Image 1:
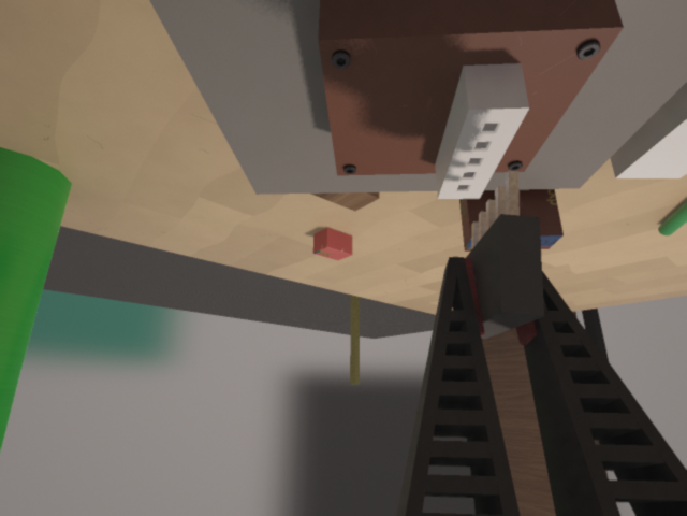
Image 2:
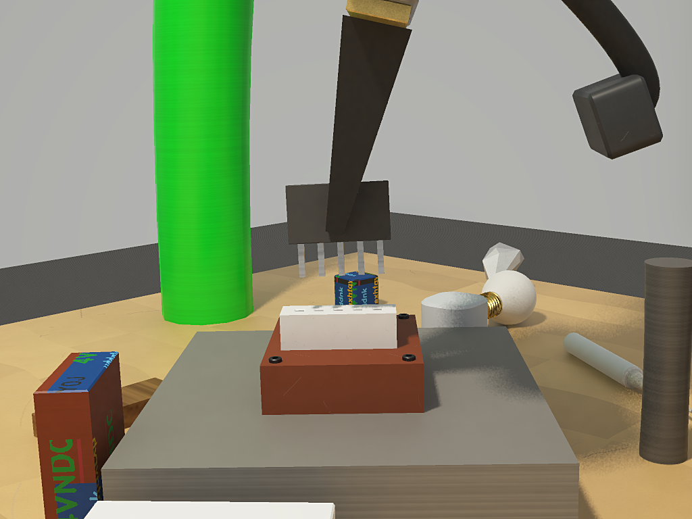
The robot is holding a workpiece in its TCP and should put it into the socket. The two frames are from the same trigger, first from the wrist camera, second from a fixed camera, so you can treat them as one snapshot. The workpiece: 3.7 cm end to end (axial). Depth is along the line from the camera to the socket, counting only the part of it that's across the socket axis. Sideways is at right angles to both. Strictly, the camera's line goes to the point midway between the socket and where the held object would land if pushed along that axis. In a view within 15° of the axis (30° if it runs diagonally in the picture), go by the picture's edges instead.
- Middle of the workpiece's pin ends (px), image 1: [491, 201]
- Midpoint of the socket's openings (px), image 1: [475, 162]
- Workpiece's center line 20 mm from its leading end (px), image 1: [491, 266]
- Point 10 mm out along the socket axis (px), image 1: [478, 190]
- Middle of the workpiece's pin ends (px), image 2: [341, 275]
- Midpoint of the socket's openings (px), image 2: [338, 309]
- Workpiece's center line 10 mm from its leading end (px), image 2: [340, 250]
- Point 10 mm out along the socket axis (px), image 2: [337, 285]
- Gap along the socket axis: 15 mm
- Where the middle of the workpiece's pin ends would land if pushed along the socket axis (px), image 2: [342, 311]
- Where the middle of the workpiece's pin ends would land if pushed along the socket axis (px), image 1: [486, 158]
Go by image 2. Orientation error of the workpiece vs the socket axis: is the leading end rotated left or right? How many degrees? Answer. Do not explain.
1° right
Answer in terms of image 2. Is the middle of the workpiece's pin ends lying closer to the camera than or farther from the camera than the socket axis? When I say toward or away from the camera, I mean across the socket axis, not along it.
Closer
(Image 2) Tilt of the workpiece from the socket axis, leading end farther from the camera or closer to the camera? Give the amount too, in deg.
6° closer
